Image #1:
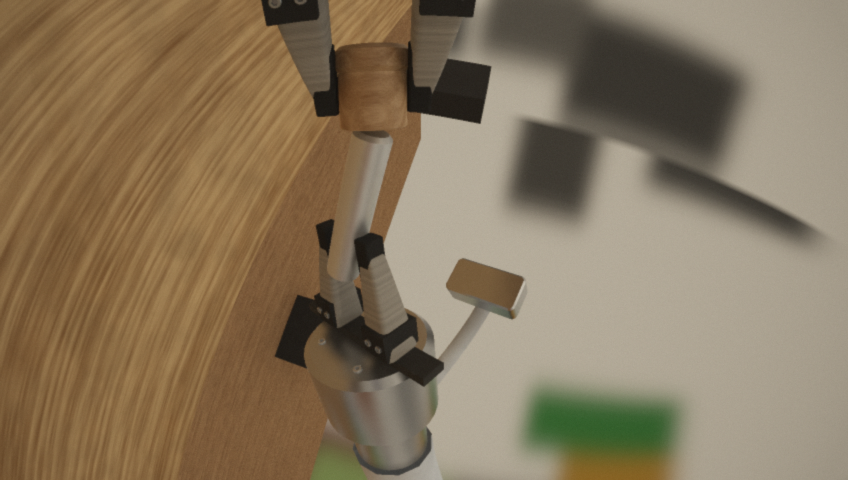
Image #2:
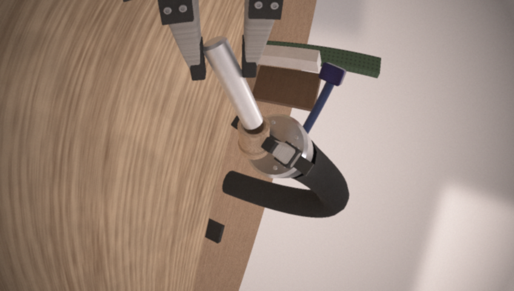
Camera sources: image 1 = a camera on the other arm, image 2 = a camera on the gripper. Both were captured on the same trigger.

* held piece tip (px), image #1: [373, 131]
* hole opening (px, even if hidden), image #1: [373, 126]
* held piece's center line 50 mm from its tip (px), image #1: [351, 230]
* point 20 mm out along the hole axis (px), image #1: [375, 172]
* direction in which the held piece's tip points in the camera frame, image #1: [0.29, -0.80, -0.53]
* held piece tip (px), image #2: [253, 123]
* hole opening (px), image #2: [253, 124]
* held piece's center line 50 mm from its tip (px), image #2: [229, 75]
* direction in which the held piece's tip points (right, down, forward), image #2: [0.32, 0.59, 0.74]
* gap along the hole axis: 2.3 mm
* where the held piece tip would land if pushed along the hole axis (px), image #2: [253, 124]
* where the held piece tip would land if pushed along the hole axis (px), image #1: [373, 126]
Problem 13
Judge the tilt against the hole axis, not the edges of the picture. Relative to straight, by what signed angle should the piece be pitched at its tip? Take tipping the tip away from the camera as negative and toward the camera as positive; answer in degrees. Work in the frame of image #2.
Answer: -4.4°
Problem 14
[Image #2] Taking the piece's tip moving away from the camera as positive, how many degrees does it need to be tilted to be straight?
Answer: 4.4°
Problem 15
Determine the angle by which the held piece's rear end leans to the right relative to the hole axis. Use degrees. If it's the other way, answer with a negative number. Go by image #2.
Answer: -17.7
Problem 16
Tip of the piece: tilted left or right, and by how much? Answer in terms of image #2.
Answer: Right by 17.7°
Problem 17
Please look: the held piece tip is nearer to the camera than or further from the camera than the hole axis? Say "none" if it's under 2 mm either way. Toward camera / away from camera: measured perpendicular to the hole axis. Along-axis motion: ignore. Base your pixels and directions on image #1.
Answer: none
